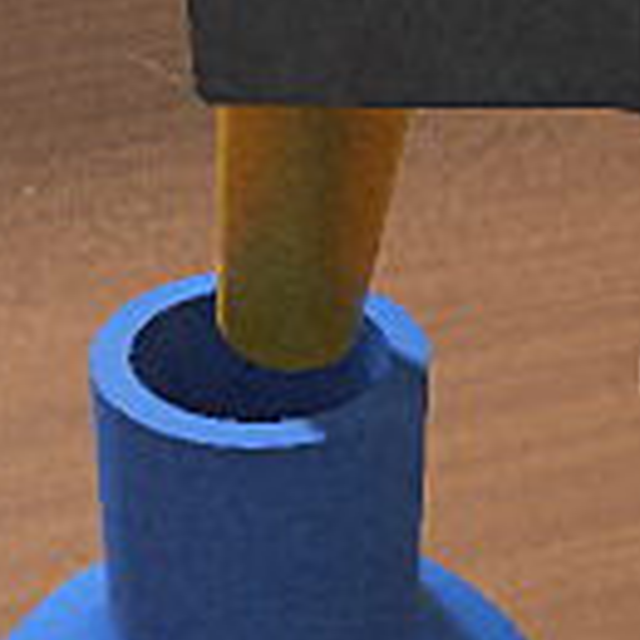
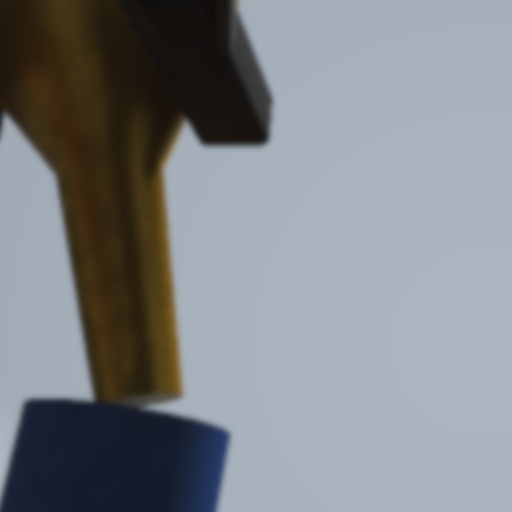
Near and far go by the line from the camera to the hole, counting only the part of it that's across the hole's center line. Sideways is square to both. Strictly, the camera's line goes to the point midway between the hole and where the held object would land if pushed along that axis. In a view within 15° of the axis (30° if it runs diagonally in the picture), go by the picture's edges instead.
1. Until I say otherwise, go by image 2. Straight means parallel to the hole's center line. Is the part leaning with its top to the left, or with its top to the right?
Top to the left
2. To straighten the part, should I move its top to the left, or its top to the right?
Top to the right
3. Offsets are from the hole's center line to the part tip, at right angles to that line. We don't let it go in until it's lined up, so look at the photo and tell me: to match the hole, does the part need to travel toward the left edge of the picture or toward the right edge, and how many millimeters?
Toward the left edge, 0.6 mm
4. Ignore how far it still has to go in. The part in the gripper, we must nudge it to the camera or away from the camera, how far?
Away from the camera, 2.4 mm.
